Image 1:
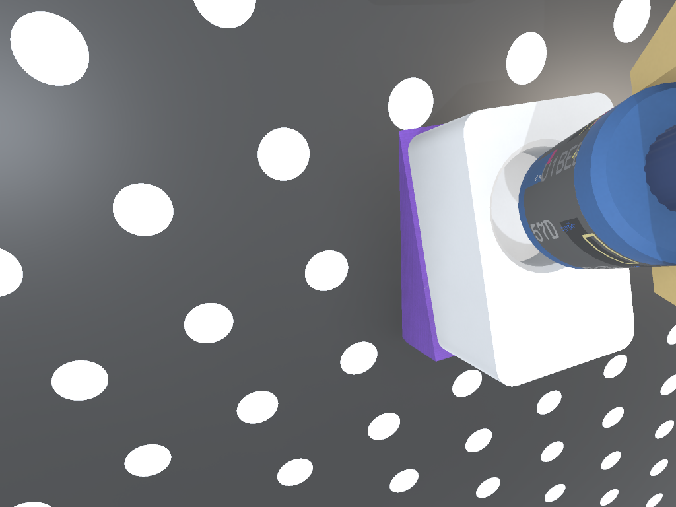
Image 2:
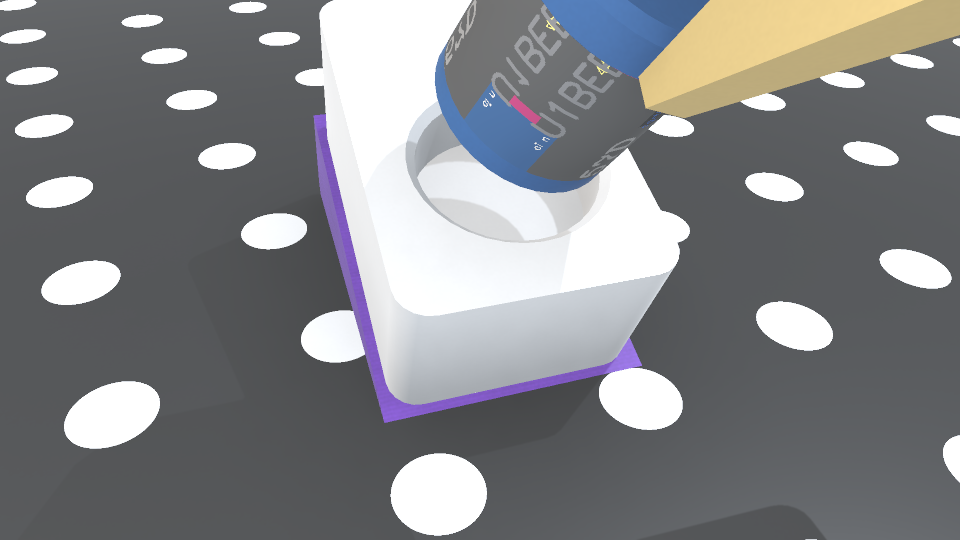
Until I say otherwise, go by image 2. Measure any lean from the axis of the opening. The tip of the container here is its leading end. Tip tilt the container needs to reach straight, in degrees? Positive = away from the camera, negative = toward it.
-3°
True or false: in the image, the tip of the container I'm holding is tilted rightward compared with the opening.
False
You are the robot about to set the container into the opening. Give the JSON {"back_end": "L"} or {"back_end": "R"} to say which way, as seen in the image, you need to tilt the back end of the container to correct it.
{"back_end": "L"}
